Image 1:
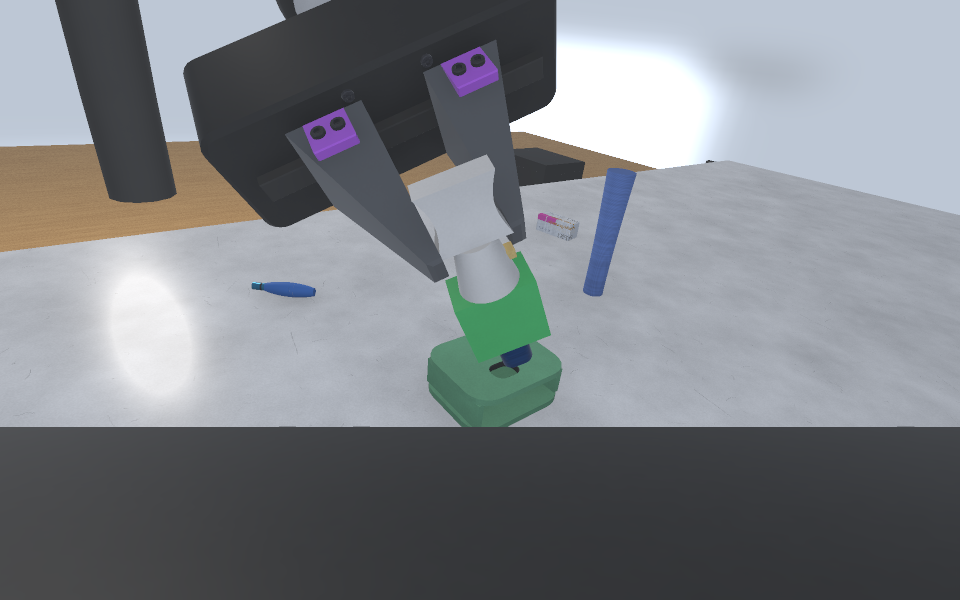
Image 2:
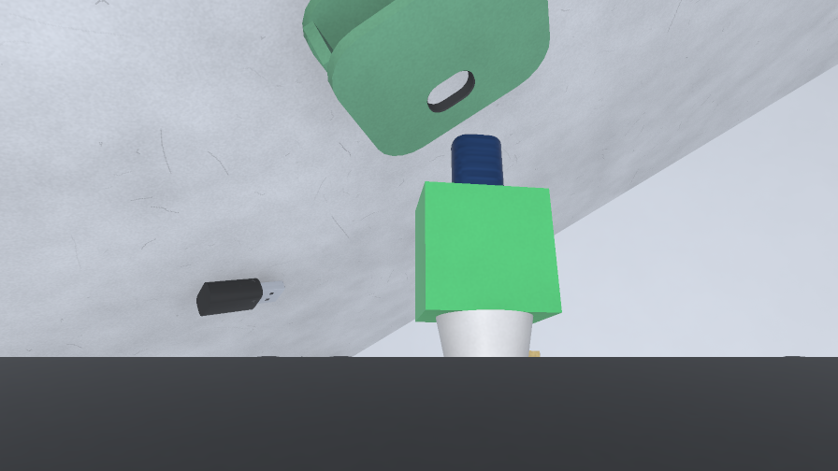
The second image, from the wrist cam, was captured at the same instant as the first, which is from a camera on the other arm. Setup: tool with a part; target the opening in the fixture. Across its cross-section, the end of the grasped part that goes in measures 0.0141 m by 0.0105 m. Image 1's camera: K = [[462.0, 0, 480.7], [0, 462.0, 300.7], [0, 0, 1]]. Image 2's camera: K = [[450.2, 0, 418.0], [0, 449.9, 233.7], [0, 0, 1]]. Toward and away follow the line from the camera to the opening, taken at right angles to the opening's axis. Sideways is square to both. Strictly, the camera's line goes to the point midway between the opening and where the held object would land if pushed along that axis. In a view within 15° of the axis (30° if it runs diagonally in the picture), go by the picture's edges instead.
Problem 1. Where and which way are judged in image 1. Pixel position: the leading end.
(517,356)
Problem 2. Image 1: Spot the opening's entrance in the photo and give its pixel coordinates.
(504,369)
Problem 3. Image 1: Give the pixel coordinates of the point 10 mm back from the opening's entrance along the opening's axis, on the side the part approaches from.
(506,352)
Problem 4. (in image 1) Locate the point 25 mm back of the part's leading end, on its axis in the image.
(504,322)
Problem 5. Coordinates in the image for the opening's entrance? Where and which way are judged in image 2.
(451,92)
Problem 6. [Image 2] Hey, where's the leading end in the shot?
(475,143)
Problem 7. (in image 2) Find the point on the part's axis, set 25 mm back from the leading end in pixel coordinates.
(479,224)
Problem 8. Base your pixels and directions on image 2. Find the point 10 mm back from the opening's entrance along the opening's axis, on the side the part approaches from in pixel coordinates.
(468,116)
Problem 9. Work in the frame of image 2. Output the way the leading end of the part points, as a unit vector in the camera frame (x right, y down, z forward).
[0.00, -0.94, 0.33]
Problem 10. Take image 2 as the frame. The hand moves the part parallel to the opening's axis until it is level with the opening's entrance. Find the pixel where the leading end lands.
(453,112)
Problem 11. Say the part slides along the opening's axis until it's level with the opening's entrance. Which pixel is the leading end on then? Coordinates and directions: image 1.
(513,379)
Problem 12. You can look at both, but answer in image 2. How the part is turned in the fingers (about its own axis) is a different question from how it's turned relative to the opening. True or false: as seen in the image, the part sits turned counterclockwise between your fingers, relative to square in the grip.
False
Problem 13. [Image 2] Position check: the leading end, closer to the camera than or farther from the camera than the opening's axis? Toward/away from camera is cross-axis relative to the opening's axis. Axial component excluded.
Farther
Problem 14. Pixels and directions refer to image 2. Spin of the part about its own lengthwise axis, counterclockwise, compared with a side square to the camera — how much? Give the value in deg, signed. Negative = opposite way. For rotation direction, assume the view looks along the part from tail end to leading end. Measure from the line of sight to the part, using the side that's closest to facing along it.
-16
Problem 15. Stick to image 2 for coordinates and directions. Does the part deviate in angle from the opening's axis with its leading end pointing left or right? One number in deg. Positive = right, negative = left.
+27
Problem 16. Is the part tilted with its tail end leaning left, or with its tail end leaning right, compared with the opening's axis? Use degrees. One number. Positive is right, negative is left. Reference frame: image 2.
-27
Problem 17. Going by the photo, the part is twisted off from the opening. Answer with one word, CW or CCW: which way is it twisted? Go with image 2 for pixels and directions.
CW
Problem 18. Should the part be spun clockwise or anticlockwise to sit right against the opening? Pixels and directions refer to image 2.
anticlockwise
